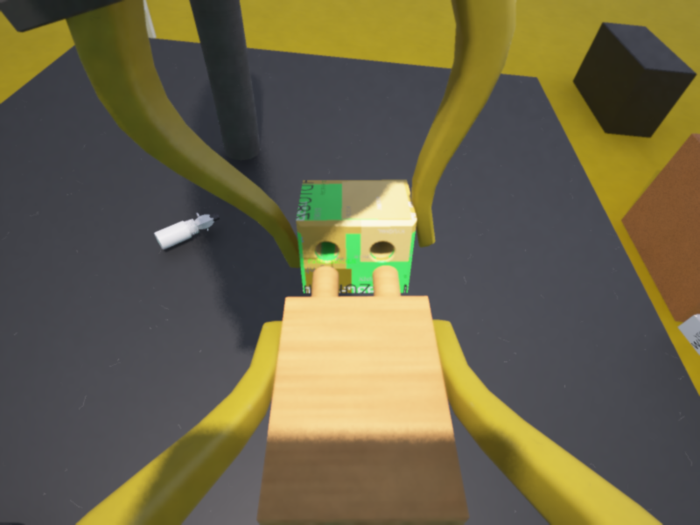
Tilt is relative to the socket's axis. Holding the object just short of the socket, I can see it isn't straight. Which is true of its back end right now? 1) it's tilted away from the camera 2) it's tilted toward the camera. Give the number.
1
